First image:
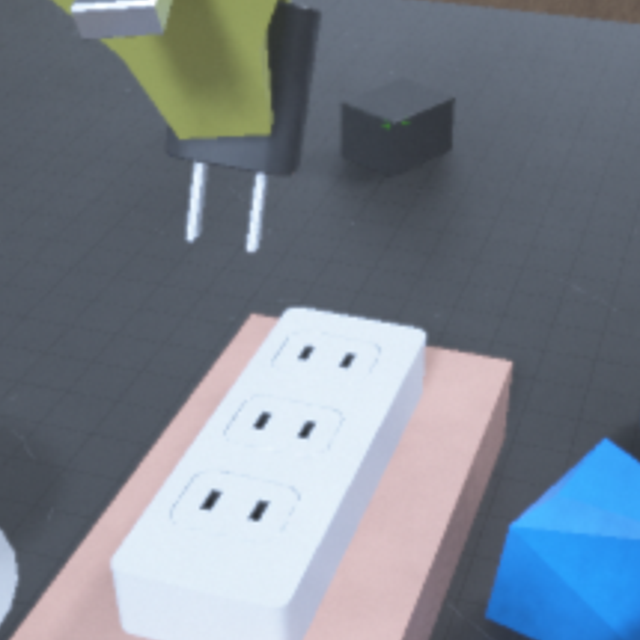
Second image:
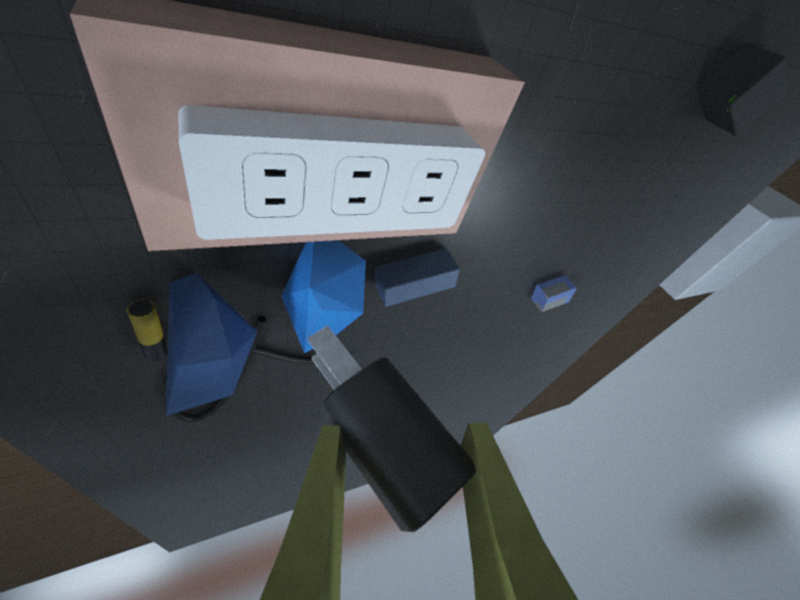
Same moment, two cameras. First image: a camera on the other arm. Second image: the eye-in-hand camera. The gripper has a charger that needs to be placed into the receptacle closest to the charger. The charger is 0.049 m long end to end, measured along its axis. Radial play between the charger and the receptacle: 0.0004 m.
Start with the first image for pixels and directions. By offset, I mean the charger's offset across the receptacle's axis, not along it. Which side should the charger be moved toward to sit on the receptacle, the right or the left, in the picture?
left

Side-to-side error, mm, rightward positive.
1.6 mm

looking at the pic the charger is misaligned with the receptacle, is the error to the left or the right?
to the right

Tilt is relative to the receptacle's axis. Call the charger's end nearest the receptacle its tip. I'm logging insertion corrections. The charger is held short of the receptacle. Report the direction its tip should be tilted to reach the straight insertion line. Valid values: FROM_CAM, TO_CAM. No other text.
FROM_CAM

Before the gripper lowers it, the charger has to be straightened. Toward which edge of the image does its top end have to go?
Left

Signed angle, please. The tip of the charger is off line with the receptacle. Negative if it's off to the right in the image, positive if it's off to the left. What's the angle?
11°
